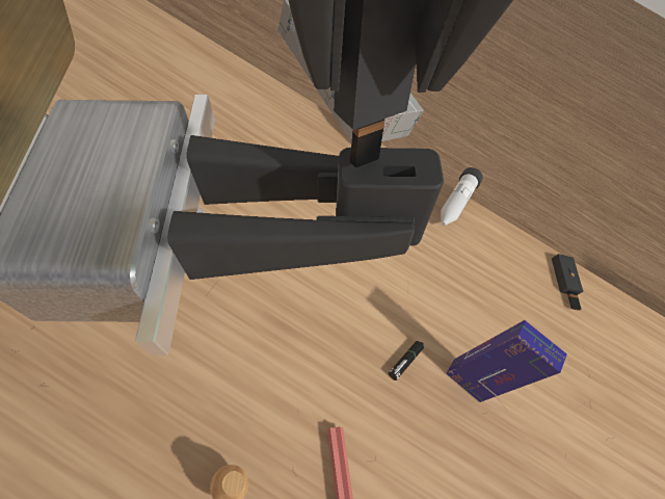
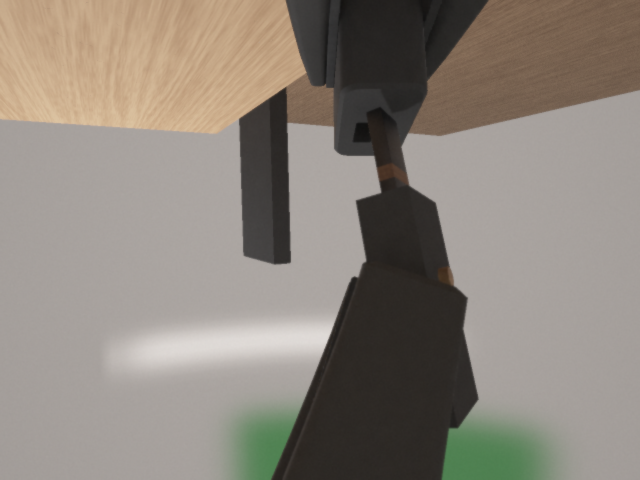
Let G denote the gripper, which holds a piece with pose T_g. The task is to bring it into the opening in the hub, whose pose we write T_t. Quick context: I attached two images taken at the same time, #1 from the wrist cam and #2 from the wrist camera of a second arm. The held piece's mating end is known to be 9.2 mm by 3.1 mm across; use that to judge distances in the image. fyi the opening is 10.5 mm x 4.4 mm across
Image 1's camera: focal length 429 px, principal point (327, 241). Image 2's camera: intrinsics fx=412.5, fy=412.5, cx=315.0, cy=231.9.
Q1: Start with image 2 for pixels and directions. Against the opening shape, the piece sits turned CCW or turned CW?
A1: CCW

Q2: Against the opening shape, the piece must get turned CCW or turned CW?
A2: CW

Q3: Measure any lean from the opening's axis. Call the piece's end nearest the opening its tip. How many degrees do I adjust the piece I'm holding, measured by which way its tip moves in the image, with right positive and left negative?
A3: 8°

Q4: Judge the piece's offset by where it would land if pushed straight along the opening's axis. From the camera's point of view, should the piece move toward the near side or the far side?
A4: Toward the far side.

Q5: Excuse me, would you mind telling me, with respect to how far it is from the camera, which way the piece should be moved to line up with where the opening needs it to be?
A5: Farther from the camera

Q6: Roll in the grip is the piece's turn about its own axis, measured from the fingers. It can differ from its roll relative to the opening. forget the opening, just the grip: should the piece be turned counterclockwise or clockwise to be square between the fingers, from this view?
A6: clockwise

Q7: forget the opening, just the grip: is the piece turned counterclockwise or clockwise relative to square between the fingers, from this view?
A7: counterclockwise

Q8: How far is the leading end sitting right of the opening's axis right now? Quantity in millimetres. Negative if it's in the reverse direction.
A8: 4.0

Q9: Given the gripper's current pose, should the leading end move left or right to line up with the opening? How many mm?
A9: left, 4.0 mm

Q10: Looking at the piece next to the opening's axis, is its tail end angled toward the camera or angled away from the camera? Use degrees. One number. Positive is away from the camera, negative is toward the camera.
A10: 2

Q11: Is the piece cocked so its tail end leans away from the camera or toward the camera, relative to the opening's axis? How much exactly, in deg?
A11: away, 2°
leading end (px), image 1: (364, 161)
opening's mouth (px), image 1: (399, 171)
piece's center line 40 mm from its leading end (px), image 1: (379, 33)
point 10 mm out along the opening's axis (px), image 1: (404, 149)
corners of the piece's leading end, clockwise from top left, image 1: (350, 162), (373, 154), (378, 159), (355, 168)
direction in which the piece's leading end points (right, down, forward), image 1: [-0.03, 0.64, 0.77]
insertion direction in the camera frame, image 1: [-0.02, 0.52, 0.86]
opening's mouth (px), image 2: (363, 133)
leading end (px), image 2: (381, 117)
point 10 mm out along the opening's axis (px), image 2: (364, 173)
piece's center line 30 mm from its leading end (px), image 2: (410, 260)
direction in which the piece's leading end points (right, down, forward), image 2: [-0.15, -0.97, 0.21]
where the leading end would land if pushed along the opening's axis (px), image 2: (381, 108)
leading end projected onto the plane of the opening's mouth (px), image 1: (364, 165)
